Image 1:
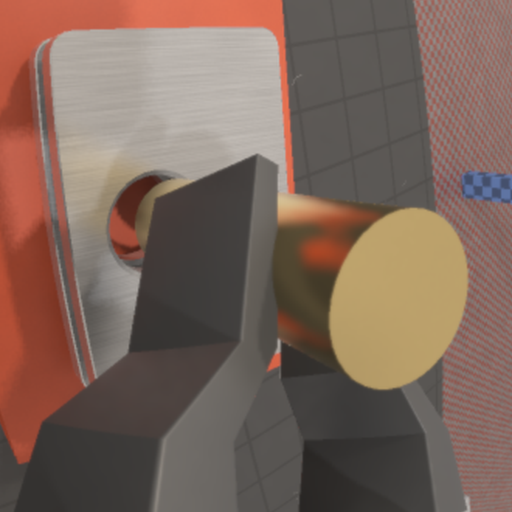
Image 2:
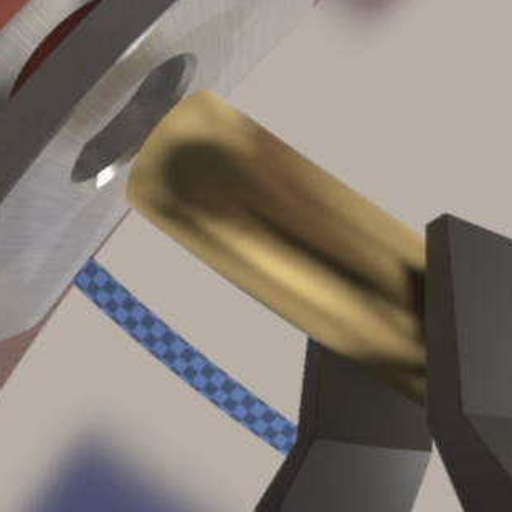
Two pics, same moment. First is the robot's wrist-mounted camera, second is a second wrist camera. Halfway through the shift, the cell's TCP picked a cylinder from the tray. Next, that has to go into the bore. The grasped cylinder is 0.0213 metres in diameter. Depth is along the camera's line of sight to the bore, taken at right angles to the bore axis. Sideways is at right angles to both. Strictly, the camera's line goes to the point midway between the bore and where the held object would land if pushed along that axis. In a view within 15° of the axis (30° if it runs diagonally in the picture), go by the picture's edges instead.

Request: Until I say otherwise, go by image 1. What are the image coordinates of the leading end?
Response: [179, 224]
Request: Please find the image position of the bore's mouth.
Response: [159, 226]
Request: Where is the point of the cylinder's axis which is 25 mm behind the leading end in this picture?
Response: [223, 240]
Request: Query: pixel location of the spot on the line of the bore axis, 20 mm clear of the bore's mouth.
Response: [202, 244]
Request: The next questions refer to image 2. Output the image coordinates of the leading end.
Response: [172, 149]
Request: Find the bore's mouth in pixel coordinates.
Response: [134, 125]
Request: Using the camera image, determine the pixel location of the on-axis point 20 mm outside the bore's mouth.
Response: [232, 216]
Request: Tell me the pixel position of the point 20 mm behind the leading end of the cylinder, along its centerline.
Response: [278, 226]
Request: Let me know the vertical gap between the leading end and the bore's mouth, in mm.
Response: 6.3
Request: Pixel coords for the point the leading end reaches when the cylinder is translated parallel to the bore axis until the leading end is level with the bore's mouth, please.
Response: [142, 121]
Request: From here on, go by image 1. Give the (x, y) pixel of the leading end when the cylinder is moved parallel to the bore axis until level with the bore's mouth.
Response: [166, 219]
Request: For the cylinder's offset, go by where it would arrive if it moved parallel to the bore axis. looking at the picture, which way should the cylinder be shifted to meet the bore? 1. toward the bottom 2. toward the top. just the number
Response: 1
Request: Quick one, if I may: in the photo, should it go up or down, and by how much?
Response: Down, 2.2 mm
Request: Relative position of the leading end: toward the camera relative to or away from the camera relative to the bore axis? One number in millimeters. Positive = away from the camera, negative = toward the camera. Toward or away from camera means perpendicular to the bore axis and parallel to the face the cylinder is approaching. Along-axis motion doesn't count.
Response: 1.2
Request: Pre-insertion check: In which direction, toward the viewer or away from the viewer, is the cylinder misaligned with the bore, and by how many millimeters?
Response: Away from the viewer, 1.2 mm
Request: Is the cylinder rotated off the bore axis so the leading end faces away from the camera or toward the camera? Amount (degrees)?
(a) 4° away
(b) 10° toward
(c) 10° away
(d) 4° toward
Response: c
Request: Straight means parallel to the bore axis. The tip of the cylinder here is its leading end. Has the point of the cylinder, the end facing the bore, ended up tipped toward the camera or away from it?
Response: Away from it
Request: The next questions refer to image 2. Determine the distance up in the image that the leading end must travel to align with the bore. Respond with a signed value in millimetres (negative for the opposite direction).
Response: -1.2
